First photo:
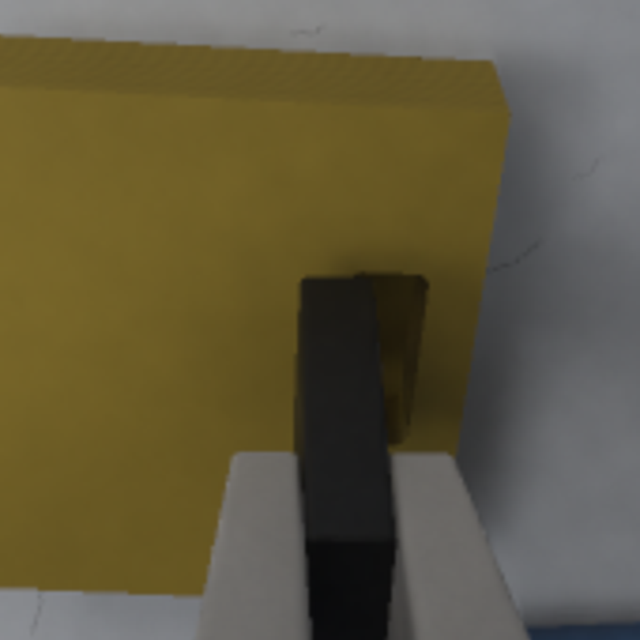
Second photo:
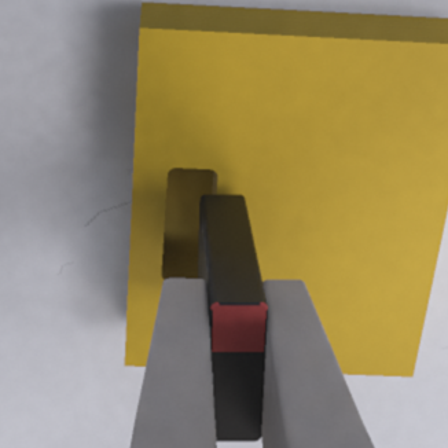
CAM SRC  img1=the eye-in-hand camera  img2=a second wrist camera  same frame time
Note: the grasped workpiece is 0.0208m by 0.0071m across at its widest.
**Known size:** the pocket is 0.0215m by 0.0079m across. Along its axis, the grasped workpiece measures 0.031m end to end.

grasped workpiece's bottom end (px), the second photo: [220, 253]
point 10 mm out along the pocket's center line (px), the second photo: [190, 264]
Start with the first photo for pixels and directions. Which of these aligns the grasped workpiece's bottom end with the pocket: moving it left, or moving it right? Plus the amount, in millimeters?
right, 4.6 mm
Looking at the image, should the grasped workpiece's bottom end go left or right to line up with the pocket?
right
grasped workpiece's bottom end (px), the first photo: [332, 356]
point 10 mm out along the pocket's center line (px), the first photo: [387, 425]
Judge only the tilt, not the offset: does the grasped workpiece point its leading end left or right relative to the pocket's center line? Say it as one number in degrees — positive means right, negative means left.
1
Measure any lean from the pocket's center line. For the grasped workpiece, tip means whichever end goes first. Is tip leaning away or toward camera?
toward
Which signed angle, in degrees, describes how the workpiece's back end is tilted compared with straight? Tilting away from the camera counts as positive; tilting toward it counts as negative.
+6°
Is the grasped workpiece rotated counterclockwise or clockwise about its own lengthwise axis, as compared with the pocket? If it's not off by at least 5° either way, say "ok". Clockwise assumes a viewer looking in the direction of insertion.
ok
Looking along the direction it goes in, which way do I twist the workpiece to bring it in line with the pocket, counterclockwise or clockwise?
Twist it 2° clockwise.
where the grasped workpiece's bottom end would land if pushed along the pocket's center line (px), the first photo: [330, 337]
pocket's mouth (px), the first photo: [379, 361]
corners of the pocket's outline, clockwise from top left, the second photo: [167, 167], [218, 169], [208, 283], [160, 281]
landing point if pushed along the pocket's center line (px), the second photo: [219, 242]
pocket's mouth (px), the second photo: [188, 226]
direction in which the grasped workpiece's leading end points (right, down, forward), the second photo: [-0.03, -0.31, 0.95]
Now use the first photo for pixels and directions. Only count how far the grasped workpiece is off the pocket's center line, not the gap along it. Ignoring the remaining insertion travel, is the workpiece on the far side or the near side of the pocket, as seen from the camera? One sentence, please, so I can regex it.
It is on the near side.
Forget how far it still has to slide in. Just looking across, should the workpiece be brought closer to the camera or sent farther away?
farther away
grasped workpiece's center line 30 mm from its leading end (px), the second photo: [236, 368]
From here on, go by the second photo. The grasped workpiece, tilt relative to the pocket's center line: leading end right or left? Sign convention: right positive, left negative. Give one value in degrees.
-1
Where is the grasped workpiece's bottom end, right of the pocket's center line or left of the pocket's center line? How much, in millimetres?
right, 4.8 mm
